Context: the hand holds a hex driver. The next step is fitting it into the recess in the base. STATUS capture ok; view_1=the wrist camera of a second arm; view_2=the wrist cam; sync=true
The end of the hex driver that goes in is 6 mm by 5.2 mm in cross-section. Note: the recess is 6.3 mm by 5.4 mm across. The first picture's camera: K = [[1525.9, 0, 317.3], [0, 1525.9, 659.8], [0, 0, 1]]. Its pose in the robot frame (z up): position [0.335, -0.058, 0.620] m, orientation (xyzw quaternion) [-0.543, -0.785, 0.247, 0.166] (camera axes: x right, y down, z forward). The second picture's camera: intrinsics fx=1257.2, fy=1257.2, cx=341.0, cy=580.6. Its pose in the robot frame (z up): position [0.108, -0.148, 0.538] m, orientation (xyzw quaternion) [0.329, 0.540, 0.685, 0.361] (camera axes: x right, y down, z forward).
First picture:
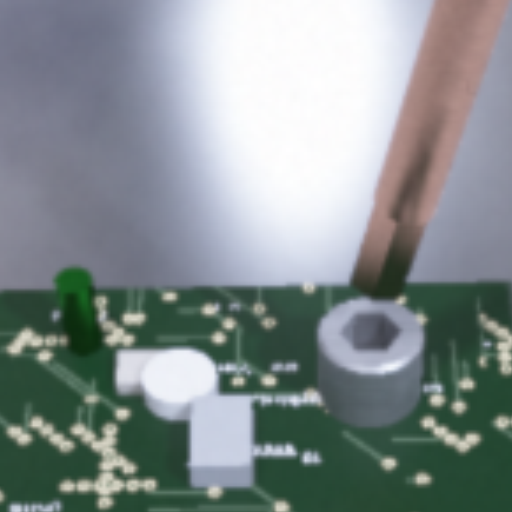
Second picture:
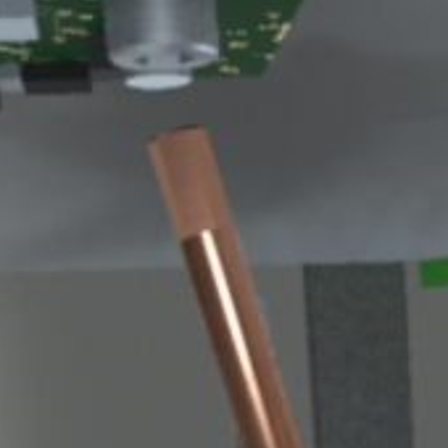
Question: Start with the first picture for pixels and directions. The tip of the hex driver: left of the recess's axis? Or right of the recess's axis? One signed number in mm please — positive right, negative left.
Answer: 0

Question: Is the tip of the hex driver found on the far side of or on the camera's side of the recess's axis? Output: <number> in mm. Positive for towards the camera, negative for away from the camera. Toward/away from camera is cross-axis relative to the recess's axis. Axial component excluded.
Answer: +1

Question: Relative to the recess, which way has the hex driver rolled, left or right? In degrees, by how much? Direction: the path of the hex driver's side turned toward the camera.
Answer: Right, 14°

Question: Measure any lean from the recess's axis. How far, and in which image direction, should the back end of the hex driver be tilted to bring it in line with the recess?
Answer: 13° to the left

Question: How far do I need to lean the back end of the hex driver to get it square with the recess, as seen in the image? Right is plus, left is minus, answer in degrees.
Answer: -13°
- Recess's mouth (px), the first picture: (370, 331)
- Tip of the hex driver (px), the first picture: (377, 284)
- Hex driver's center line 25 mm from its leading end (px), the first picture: (451, 60)
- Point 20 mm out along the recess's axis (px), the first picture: (375, 165)
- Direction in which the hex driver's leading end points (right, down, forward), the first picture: [-0.22, 0.55, 0.81]
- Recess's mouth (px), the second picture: (164, 59)
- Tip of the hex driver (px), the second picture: (175, 132)
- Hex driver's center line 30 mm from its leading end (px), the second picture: (264, 424)
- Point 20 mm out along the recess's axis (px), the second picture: (182, 271)
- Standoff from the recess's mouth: 7 mm
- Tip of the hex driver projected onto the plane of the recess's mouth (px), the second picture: (168, 61)
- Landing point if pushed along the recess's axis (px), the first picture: (375, 336)
